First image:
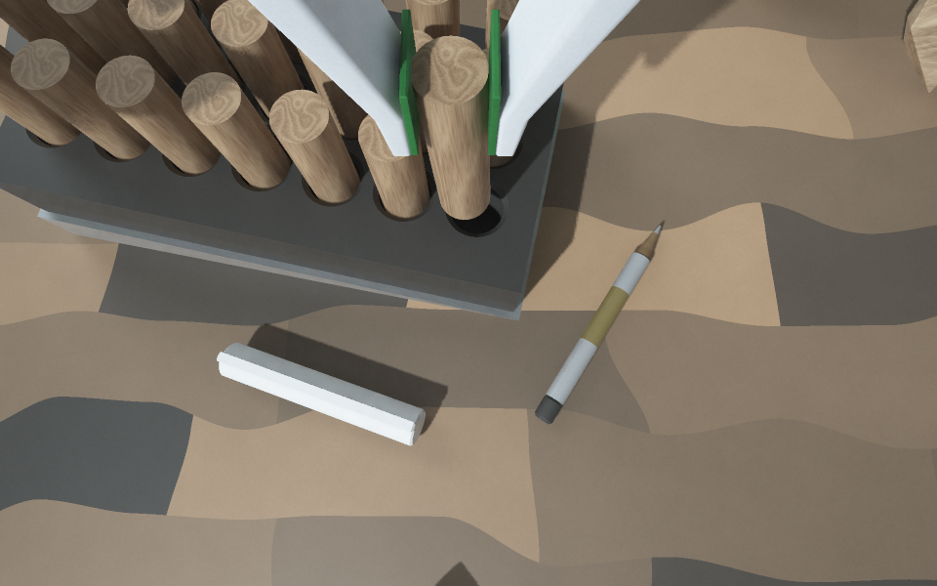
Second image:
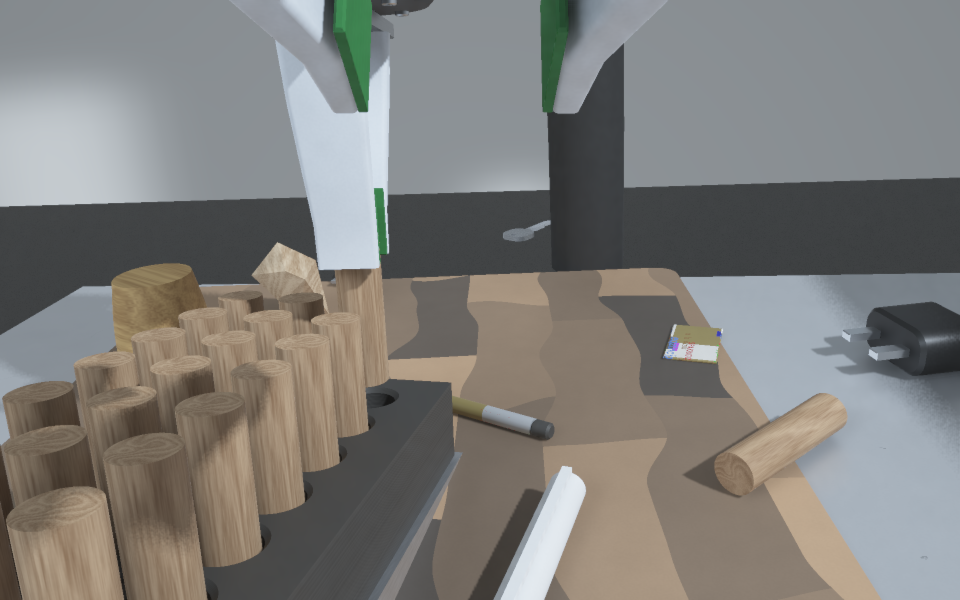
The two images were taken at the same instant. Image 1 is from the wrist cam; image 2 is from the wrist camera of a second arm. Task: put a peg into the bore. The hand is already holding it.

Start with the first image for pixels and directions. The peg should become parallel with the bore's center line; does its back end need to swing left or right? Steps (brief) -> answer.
Tip at (464, 195)
50 mm back along its center line: (454, 112)
If it were straight, that would be at (463, 112)
The difference has a component of 9.2 px left
At about 4.16 px/mm, that's 9.2 / 4.16 = 2.2 mm
Its back end leans asin(2.2 / 50) = 3° that way, so its tip points right
Final answer: Right
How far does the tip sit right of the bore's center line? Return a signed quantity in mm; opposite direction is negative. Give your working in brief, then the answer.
Tip at (464, 195), bore at (476, 206)
Gap along the axis ≈ 9.4 mm
Pushed straight in, it lands at (465, 206)
Its miss has a component of 11.8 px left
Scale that way ≈ 2.89 px/mm
Offset = 11.8 / 2.89 = 4.1 mm
Final answer: -4.1
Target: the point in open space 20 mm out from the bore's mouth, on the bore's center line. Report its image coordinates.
(477, 182)
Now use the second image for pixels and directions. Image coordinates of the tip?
(367, 378)
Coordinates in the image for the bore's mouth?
(370, 397)
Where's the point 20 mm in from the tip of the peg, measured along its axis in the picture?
(363, 329)
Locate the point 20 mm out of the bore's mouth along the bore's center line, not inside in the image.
(367, 348)
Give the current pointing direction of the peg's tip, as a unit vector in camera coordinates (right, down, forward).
[0.03, 0.95, 0.30]
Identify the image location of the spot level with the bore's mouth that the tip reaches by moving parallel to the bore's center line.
(368, 401)
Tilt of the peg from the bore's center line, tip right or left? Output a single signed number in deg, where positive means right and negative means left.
1
